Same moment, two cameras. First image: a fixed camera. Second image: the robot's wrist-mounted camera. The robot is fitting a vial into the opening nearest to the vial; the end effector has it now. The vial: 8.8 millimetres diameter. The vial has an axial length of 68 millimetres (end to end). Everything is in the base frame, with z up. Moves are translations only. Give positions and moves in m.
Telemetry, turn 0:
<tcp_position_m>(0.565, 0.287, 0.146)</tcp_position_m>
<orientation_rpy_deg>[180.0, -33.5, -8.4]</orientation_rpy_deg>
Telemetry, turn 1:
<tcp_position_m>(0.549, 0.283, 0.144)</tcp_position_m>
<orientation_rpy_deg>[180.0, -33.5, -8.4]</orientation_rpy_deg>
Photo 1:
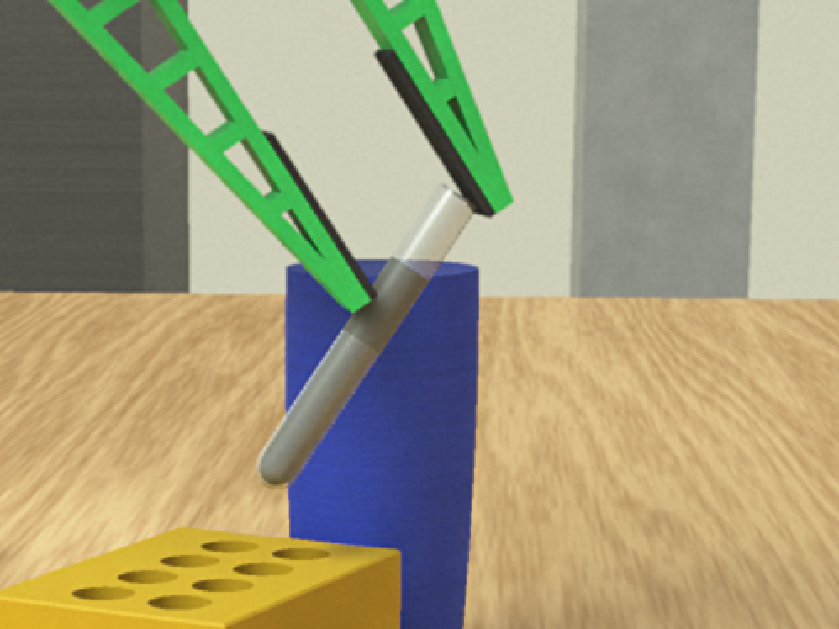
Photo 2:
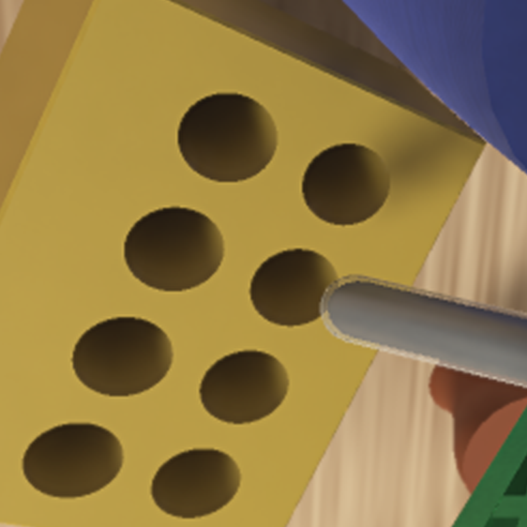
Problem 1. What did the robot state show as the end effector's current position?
(0.549, 0.283, 0.144)

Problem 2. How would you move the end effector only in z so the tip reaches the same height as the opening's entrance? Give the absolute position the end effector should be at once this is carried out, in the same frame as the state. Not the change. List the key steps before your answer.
Now at (0.549, 0.283, 0.144)
Move by (0.000, 0.000, -0.016)
x: 0.549 + 0.000 = 0.549
y: 0.283 + 0.000 = 0.283
z: 0.144 - 0.016 = 0.128
Final answer: (0.549, 0.283, 0.128)

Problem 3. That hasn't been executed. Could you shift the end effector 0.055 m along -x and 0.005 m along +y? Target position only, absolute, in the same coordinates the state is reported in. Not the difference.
(0.494, 0.288, 0.144)
